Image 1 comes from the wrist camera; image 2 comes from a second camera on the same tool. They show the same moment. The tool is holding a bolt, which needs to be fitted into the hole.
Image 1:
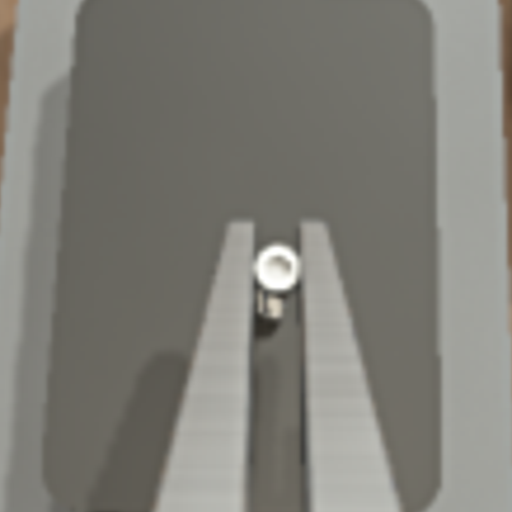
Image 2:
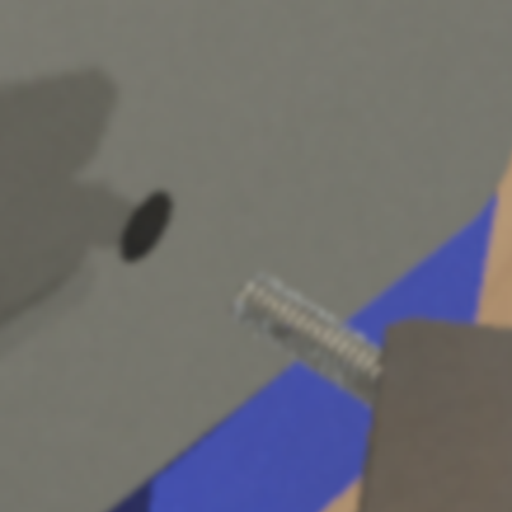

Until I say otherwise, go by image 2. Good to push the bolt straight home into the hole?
No. Move the bolt 1.4 mm nearer to the camera. Then guide it straight in.
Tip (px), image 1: [271, 304]
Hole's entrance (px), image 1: [259, 320]
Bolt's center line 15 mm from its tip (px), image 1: [276, 277]
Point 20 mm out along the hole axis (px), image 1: [257, 285]
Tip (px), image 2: [248, 297]
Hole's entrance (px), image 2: [146, 226]
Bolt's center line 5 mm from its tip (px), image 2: [322, 344]
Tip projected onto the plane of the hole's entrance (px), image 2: [151, 241]
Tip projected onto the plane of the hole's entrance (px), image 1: [271, 315]
